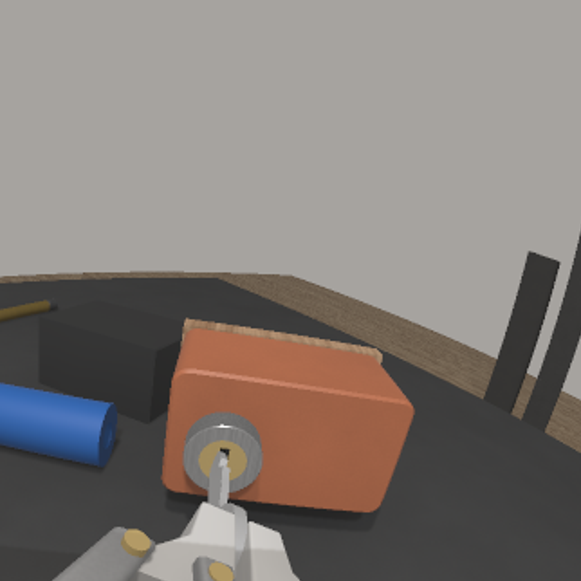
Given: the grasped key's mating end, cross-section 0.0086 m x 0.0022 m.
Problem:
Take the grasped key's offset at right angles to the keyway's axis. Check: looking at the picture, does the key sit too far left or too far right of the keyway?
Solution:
Too far left

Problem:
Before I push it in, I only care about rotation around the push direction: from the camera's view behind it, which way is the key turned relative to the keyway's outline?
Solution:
Clockwise

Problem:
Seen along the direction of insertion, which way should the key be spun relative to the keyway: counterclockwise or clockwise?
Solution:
It should be spun counterclockwise.

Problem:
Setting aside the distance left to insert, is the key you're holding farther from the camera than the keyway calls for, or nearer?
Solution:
Nearer

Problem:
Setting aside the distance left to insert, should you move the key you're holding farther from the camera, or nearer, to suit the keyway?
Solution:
Farther
